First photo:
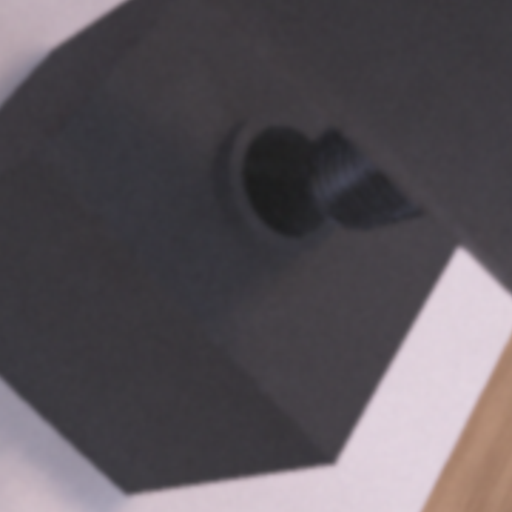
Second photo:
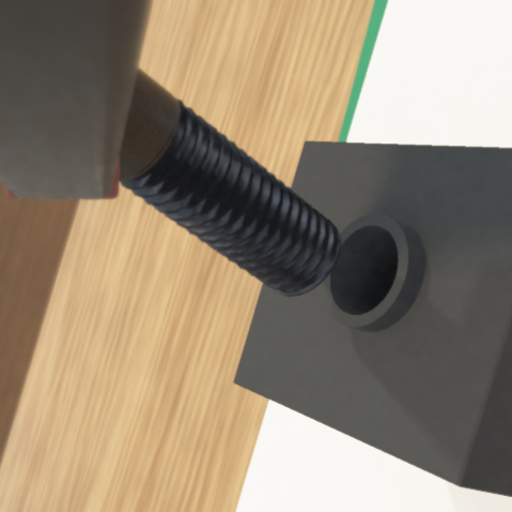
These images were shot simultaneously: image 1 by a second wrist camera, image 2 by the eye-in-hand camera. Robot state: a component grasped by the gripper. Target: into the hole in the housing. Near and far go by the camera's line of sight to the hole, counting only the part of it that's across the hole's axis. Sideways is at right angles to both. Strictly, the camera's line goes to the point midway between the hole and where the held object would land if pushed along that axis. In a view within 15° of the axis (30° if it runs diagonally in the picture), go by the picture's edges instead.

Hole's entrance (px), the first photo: (288, 181)
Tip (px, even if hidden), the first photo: (353, 175)
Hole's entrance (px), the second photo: (362, 270)
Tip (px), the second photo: (304, 258)
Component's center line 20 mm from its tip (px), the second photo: (232, 203)
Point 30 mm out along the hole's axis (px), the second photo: (227, 226)
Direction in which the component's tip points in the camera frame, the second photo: [0.73, 0.43, 0.53]
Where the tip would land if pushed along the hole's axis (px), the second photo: (348, 272)
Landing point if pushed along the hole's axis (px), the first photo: (305, 193)
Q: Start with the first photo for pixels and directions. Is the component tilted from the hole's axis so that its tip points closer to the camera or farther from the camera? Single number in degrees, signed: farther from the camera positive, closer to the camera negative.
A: +15.2
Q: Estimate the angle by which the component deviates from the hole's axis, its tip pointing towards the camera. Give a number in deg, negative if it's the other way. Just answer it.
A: -15.2
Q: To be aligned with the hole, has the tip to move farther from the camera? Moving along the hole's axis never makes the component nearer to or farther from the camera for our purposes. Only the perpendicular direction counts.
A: No
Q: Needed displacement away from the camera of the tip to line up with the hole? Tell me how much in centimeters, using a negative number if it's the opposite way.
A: -0.2
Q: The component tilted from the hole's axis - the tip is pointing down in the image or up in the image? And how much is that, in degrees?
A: 0.5° up
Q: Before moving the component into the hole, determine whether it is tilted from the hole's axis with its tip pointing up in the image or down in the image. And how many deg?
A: 0.5° up
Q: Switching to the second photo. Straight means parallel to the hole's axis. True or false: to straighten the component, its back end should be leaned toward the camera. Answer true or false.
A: false
